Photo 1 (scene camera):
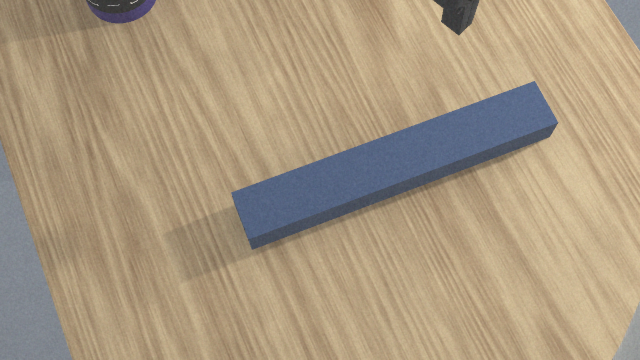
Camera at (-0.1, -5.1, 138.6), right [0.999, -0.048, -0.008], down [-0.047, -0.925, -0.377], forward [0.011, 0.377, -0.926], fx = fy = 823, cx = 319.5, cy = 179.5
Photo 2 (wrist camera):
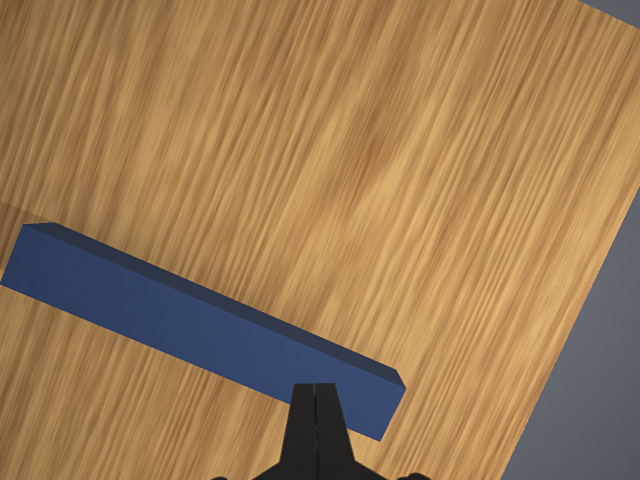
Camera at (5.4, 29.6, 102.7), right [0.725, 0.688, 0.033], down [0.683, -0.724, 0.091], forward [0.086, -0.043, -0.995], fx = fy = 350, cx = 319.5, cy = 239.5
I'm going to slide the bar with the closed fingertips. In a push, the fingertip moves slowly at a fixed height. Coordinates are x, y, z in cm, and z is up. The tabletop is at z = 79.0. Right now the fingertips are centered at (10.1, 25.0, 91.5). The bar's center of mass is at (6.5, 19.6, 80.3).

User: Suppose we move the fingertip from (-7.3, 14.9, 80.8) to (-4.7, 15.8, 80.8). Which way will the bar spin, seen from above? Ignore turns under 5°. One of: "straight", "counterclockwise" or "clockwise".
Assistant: straight
